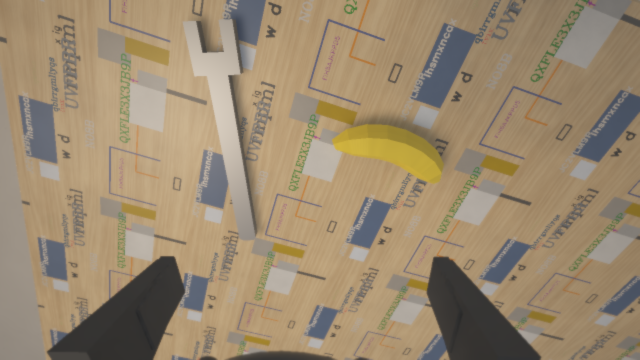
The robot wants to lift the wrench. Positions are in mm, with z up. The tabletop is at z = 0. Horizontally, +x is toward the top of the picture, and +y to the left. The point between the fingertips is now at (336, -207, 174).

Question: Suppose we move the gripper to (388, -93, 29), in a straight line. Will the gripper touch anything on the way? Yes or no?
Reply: No

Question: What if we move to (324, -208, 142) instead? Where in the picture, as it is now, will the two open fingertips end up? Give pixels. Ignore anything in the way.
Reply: (215, 246) and (408, 246)

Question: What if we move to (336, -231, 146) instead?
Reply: (256, 231) and (462, 231)

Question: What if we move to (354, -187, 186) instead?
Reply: (96, 259) and (384, 259)

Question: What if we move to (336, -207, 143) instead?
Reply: (208, 227) and (409, 227)
